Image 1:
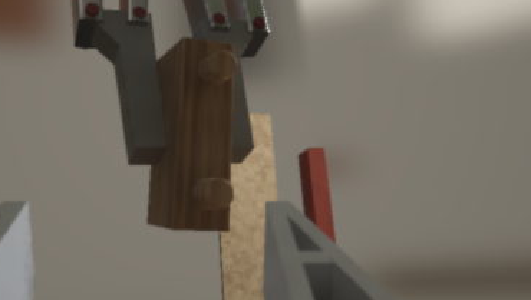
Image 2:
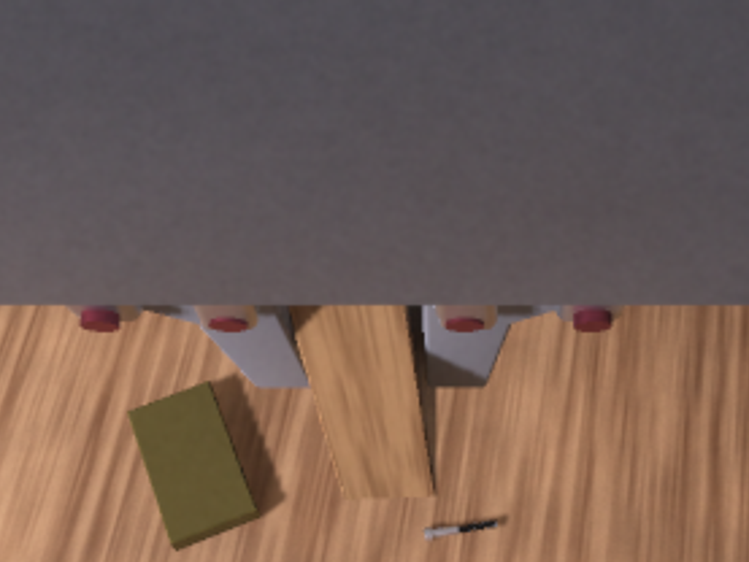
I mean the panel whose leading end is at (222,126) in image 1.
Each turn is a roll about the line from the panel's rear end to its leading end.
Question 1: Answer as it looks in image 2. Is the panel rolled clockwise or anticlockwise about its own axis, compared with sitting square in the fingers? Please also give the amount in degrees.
4° anticlockwise
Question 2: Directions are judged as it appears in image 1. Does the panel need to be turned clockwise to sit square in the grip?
no
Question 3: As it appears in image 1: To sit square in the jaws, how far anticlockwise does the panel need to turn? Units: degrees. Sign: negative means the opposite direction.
4
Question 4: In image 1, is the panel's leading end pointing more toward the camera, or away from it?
toward
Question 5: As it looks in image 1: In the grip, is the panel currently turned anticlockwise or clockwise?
clockwise
